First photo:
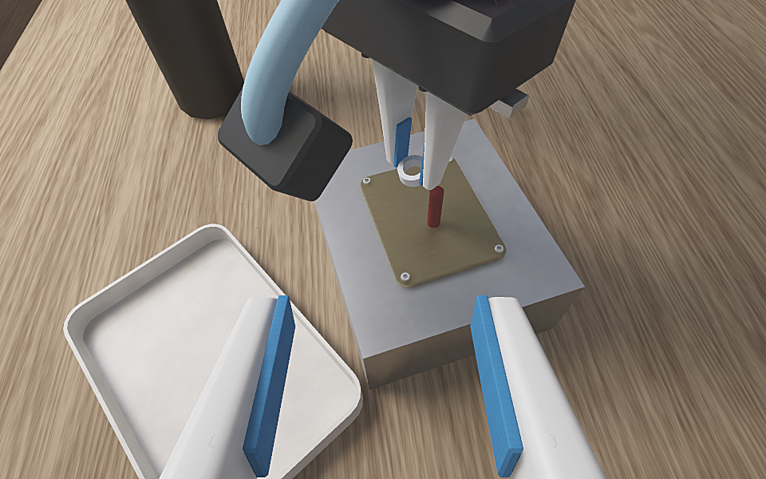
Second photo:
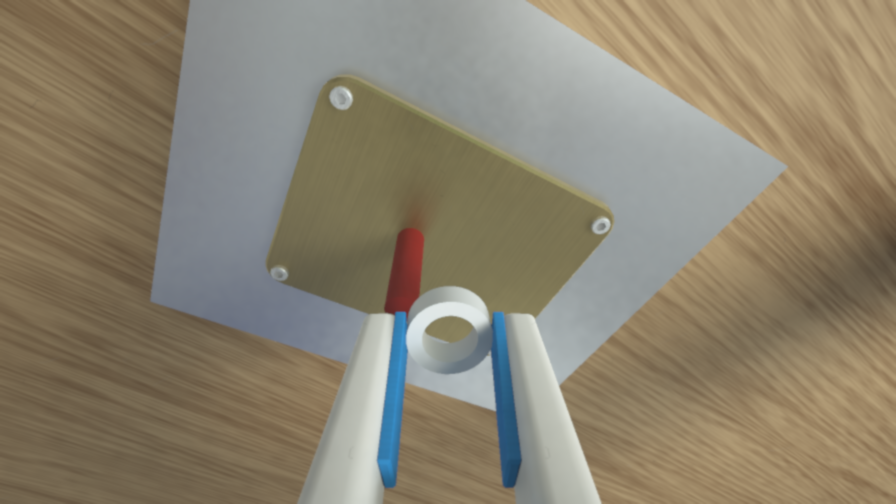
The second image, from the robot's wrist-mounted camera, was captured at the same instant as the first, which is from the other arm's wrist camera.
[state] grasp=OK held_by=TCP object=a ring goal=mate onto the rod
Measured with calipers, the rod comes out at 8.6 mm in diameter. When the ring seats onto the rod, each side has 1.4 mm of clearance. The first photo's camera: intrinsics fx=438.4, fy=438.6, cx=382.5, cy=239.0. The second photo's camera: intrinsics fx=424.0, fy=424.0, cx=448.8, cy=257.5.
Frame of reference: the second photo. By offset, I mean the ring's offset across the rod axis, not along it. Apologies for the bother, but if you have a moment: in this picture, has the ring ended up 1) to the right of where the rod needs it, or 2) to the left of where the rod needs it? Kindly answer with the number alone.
1
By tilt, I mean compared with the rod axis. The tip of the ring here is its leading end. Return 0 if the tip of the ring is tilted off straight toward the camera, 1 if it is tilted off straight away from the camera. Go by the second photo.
1
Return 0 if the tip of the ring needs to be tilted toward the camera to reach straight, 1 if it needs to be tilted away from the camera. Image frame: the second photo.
0
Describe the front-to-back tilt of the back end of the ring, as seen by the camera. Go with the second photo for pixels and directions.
Leaning toward the camera
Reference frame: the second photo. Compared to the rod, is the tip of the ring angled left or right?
Left.
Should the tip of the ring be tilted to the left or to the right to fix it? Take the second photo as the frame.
The tip should be tilted to the right.
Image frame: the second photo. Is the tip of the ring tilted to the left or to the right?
The tip is tilted to the left.
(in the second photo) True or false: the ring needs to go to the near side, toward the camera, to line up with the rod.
False
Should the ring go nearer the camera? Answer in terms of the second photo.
No
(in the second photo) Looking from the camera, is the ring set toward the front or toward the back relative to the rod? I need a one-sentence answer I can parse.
It is set toward the front.
